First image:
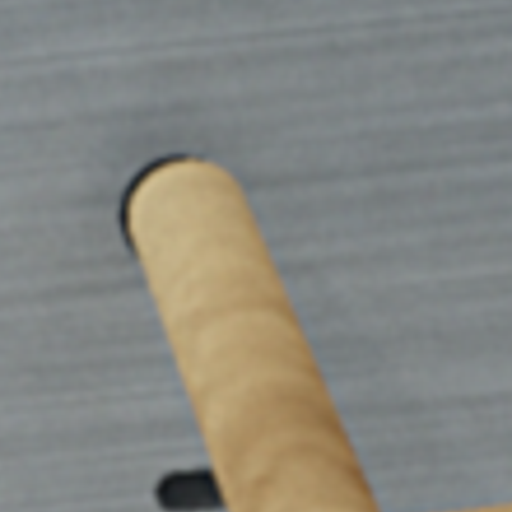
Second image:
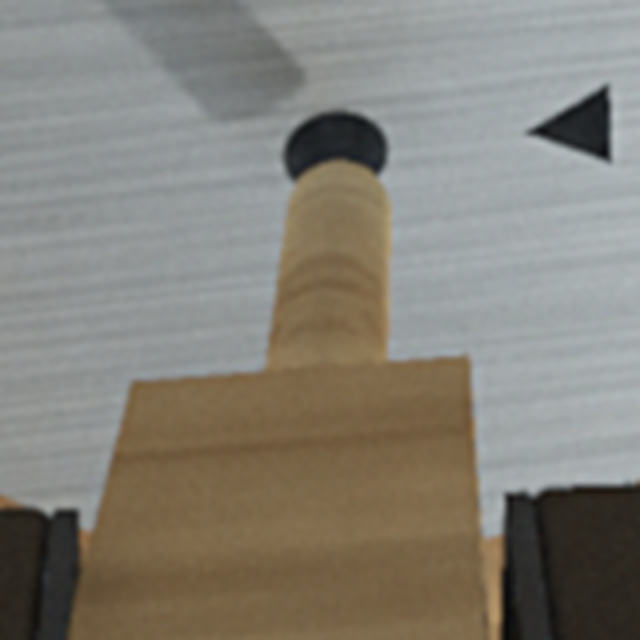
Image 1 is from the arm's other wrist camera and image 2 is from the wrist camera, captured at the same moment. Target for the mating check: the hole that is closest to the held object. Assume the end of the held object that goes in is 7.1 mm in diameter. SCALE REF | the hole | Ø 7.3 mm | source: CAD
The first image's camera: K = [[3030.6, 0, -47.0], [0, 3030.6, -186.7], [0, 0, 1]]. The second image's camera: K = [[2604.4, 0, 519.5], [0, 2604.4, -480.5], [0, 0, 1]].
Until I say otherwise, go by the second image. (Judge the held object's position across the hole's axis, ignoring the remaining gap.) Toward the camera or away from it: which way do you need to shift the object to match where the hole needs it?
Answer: Toward
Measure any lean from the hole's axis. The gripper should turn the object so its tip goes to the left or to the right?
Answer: So the tip goes to the left.
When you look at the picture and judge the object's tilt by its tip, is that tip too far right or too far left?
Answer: The tip is too far right.
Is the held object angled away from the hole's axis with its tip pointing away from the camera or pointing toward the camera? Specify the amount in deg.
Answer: Away, 19.8 deg
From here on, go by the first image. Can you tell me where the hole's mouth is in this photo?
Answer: (179, 215)
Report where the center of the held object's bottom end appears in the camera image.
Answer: (187, 214)
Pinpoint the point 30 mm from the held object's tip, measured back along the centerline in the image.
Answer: (299, 500)
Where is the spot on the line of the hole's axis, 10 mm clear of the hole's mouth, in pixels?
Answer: (193, 243)
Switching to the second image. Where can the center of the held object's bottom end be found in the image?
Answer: (339, 213)
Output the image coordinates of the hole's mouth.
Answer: (335, 154)
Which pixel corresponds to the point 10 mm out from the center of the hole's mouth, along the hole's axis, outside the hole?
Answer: (345, 251)
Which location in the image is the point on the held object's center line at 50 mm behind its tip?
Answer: (308, 585)
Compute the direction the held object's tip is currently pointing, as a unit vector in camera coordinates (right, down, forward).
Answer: [-0.04, -0.09, 1.00]
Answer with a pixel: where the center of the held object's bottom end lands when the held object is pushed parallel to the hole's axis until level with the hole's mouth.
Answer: (334, 164)
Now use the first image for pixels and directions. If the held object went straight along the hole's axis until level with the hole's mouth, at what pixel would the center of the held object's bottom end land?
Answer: (180, 200)
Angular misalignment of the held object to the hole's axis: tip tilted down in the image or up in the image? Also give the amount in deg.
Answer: Up, 19.1 deg
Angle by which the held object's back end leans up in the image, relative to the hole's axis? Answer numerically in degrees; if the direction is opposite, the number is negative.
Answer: -19.1
